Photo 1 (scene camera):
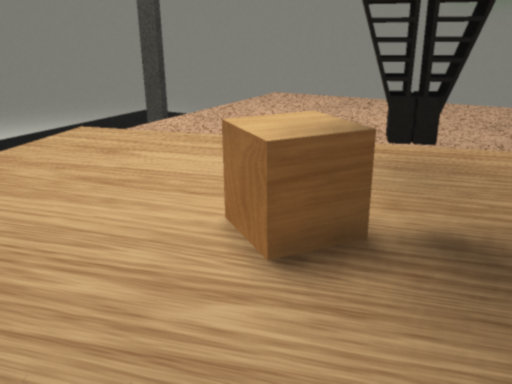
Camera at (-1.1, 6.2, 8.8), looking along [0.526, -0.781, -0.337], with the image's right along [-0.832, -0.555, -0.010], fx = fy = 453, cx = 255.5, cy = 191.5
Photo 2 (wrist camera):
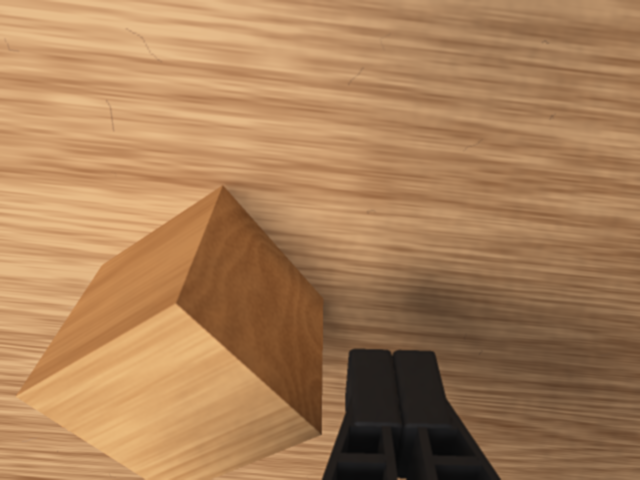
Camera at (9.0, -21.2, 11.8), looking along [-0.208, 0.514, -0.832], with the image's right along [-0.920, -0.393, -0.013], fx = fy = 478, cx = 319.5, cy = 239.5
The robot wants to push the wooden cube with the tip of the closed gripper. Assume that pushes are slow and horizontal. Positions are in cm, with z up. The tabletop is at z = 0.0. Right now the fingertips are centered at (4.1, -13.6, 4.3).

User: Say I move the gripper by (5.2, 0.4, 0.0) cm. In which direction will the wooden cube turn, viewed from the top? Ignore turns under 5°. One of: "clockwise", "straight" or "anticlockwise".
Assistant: anticlockwise
